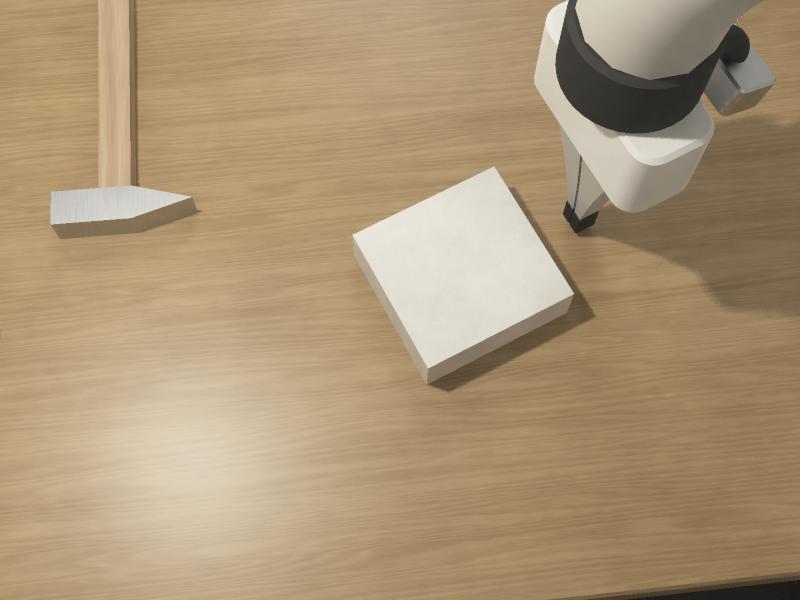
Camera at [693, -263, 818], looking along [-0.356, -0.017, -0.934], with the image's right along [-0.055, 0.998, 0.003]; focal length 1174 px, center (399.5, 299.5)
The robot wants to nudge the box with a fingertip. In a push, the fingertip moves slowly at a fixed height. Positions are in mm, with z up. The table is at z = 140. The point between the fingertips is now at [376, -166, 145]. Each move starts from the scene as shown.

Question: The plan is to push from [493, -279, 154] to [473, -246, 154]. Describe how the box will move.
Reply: It slides, and turns counterclockwise by about 10° (seen from above).

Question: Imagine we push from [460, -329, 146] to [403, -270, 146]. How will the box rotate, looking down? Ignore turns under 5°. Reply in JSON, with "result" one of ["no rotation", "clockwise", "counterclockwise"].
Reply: {"result": "clockwise"}

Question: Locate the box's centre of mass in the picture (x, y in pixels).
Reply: [460, 274]
